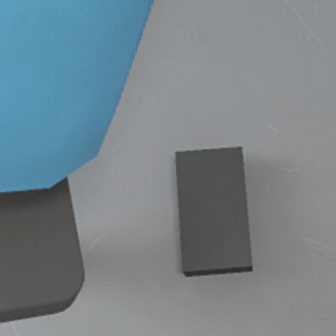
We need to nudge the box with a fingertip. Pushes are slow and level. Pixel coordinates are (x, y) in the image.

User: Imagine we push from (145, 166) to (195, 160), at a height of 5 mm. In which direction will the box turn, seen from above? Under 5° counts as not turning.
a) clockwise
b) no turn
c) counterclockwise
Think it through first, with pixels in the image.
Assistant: In the image, it goes mostly right.
The center of mass is at (213, 212).
The push's line passes above the center of mass.
Pushing right, above the center of mass, turns it clockwise.
Answer: a
